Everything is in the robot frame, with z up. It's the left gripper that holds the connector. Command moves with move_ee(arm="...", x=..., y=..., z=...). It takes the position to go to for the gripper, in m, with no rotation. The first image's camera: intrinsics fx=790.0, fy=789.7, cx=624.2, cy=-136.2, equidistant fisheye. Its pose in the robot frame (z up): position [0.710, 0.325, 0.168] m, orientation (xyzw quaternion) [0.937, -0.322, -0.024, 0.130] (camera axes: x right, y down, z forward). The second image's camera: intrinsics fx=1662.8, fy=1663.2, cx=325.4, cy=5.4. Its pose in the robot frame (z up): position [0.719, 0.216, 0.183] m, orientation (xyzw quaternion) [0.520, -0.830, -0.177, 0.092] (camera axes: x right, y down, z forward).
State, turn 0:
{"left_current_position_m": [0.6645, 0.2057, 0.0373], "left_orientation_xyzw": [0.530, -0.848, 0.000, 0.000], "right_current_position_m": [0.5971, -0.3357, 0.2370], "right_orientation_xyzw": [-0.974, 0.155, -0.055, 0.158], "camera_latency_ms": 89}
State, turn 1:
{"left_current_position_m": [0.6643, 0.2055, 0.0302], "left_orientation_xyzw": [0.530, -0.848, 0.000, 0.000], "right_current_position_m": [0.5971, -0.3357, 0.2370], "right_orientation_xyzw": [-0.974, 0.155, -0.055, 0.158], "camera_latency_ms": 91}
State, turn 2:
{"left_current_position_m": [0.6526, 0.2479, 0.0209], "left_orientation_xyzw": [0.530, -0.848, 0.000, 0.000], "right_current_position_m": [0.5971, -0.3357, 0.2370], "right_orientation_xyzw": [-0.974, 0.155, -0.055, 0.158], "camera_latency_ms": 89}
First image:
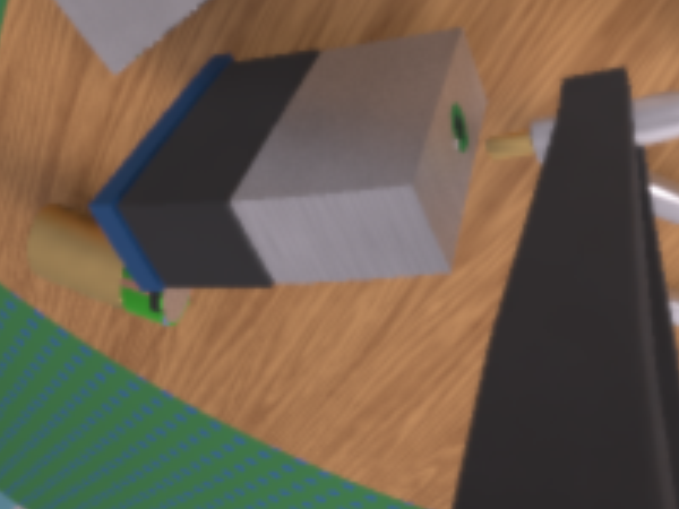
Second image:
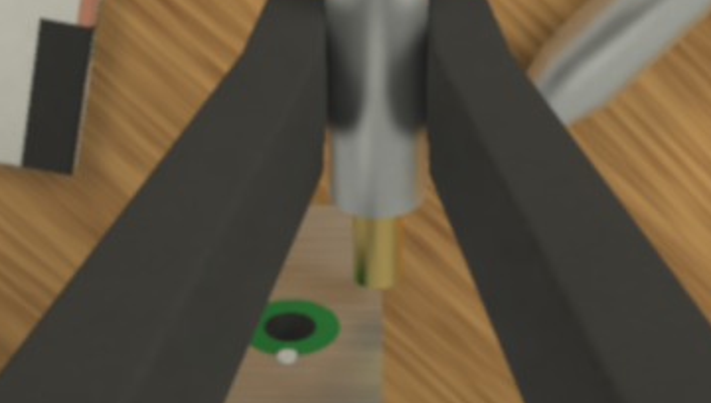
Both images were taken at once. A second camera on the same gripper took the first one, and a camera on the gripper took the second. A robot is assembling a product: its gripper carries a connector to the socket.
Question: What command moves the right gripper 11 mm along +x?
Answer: move_ee(arm="right", x=0.6081, y=-0.3357, z=0.2370)

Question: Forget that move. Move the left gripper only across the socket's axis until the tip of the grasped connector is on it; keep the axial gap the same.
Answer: move_ee(arm="left", x=0.6567, y=0.2563, z=0.0252)

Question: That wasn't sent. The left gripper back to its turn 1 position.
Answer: move_ee(arm="left", x=0.6643, y=0.2055, z=0.0302)
